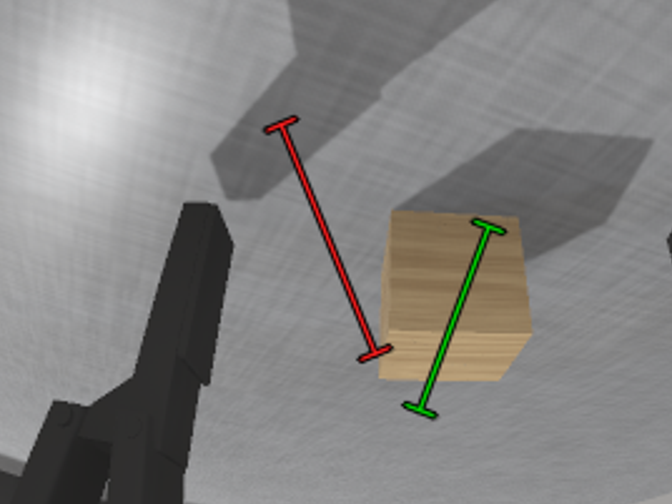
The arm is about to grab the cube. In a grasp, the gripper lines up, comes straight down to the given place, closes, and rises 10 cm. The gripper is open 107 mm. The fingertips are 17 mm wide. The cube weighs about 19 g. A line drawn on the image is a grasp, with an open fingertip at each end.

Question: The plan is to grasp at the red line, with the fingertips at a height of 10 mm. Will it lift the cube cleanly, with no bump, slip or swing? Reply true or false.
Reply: false
